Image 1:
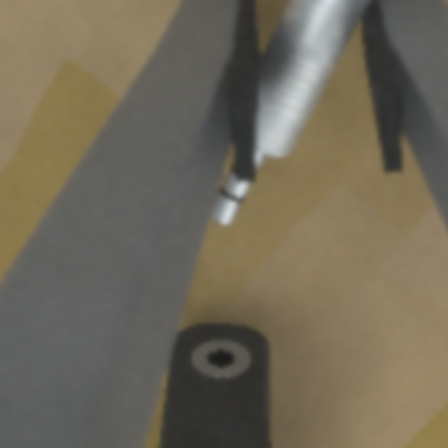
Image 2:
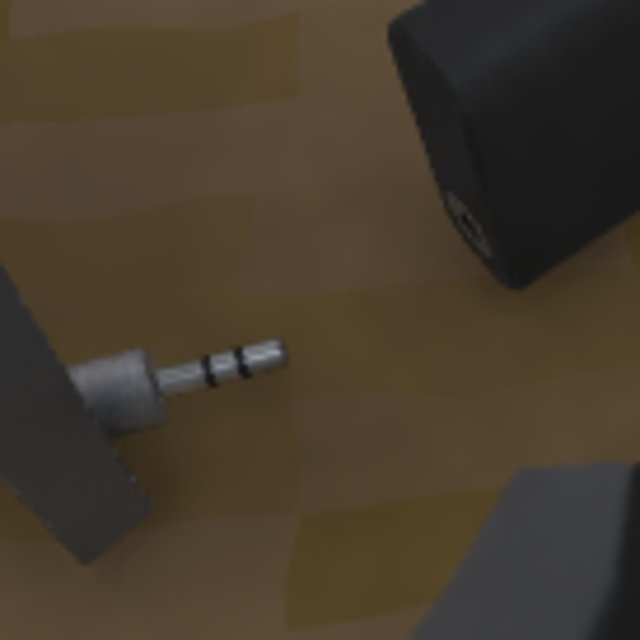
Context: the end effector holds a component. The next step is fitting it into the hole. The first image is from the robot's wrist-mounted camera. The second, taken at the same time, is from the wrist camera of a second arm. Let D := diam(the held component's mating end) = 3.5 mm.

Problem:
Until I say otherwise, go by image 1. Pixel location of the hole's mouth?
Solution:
(221, 358)
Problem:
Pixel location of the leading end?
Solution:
(219, 218)
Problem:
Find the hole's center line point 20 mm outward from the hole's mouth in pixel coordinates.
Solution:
(221, 246)
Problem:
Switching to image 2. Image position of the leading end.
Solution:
(286, 351)
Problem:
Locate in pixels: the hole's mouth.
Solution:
(469, 225)
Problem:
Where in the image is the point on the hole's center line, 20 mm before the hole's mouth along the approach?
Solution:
(316, 325)
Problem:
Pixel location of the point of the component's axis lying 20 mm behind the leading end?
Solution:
(99, 401)
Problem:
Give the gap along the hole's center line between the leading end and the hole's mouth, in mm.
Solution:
24 mm
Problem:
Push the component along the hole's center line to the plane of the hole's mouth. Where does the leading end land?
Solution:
(472, 229)
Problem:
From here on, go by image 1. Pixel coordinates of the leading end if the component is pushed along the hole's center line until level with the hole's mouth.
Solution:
(219, 356)
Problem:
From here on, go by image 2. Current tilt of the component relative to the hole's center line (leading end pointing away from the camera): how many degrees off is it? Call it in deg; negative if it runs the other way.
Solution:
-11
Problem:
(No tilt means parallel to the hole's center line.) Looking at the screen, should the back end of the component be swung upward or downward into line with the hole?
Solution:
downward
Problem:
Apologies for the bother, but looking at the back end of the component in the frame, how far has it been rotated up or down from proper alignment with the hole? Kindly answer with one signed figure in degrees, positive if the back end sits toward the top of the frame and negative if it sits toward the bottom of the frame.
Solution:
+19°
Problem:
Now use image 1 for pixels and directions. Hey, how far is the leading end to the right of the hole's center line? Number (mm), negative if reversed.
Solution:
0
